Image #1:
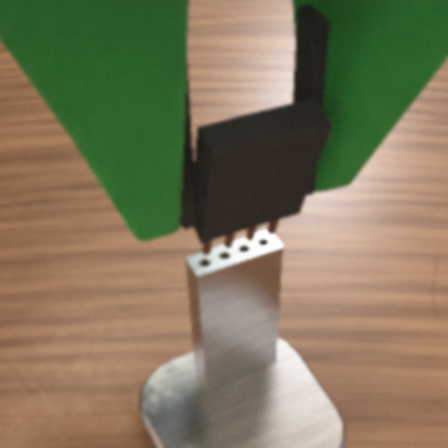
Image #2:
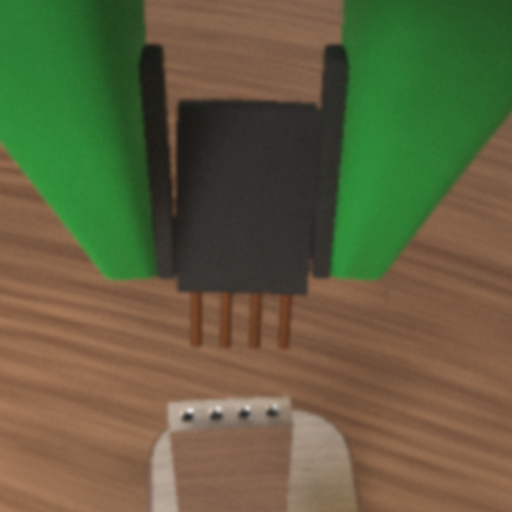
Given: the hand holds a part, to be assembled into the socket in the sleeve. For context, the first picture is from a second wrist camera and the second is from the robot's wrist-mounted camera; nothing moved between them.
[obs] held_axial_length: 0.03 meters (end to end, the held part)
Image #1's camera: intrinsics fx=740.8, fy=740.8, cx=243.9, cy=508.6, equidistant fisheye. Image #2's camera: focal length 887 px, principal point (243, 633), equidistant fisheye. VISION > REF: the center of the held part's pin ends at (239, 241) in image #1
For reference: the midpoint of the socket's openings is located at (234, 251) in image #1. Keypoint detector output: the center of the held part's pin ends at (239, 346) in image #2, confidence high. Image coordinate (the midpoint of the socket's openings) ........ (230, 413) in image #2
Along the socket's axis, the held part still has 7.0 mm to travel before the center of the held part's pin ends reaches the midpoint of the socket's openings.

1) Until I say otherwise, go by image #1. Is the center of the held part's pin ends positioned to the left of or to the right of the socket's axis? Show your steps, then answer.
Leading end at (239, 241), socket at (234, 251)
Gap along the axis ≈ 7.0 mm
Pushed straight in, it lands at (239, 273)
Its miss has a component of 4.7 px right
Scale that way ≈ 6.3 px/mm
Offset = 4.7 / 6.3 = 0.7 mm
Answer: Right
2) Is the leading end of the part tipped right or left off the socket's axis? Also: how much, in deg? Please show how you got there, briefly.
Leading end at (239, 241)
30 mm back along its center line: (266, 124)
If it were straight, that would be at (237, 69)
The difference has a component of 26.5 px right
At about 8.54 px/mm, that's 26.5 / 8.54 = 3.1 mm
Its tail end leans asin(3.1 / 30) = 6° that way, so its leading end points left
Answer: 6° left
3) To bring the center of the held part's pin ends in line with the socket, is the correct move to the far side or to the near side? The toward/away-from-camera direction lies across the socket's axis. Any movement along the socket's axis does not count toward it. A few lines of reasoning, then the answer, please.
Image #1: leading end at (239, 241), socket at (234, 251)
Image #2: leading end at (239, 346), socket at (230, 413)
Let g be the gap along the axis, d the offset away from image #1's camera, and s the offset to the right in image #1
s ≈ 0.7 mm
In image #1 it looks 1.6 mm out along the axis: 0.72 g + 0.69 d = 1.6
In image #2 it looks 8.2 mm out along the axis: 0.65 g - 0.7 d + 0.31 s = 8.2
Solving: g = 7.0 mm, d = -4.9 mm
Answer: Far side
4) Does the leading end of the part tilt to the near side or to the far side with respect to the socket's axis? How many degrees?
19° to the far side
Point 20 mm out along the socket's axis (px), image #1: (233, 153)
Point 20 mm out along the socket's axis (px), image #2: (227, 293)
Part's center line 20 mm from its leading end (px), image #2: (245, 188)
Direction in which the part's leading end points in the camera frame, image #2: [-0.03, 0.72, 0.69]
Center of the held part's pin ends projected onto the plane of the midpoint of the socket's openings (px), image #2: (240, 384)
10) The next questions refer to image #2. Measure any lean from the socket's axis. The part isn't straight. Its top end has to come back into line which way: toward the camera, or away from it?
toward
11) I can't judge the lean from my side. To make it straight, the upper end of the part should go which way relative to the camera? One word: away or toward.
toward
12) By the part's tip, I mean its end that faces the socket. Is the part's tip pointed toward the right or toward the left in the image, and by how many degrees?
Toward the left, 2°
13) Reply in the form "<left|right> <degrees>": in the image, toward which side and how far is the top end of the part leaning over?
right 2
